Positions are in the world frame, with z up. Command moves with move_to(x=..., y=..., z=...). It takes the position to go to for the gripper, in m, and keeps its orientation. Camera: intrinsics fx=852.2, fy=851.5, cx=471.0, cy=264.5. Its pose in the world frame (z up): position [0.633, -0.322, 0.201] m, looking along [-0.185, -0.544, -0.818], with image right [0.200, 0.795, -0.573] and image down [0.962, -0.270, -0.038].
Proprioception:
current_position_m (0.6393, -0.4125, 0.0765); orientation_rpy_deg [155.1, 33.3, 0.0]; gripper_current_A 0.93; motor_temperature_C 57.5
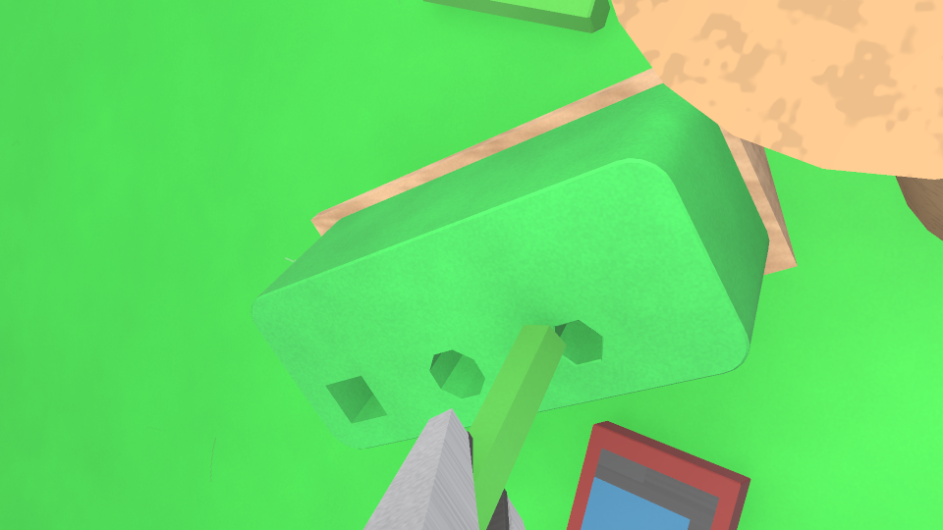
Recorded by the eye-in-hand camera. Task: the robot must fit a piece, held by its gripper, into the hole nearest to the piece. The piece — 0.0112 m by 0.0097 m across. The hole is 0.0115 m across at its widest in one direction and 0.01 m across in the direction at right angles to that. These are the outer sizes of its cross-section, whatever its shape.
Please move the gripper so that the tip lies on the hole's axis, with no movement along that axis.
move_to(x=0.6423, y=-0.4064, z=0.0745)
